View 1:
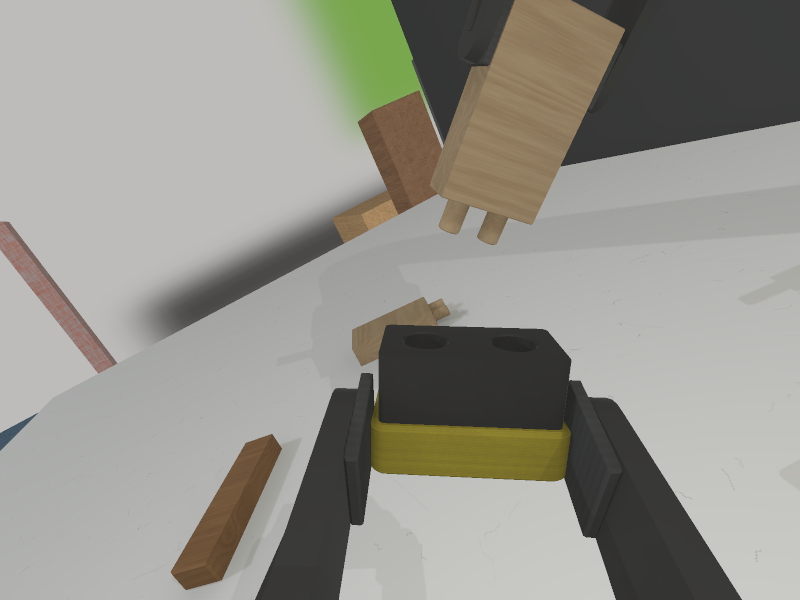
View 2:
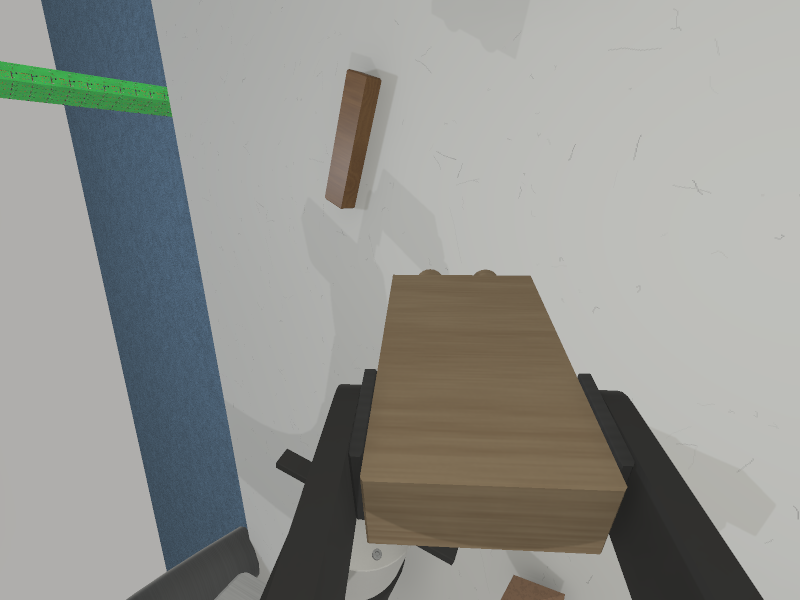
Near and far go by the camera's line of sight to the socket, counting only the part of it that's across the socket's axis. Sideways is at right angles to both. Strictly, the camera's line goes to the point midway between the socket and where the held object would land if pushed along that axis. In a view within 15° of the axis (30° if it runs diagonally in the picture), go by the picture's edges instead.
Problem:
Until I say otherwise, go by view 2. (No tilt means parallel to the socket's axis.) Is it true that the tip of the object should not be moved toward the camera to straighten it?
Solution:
Yes
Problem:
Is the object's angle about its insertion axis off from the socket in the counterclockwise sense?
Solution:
Yes.
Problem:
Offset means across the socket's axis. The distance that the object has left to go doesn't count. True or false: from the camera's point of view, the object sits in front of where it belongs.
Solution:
True
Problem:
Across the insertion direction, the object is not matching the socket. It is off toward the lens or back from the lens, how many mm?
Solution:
Toward the lens, 88.4 mm.
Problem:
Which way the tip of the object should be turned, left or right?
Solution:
It should be turned to the right.
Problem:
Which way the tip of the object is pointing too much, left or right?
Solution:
It points too much to the left.
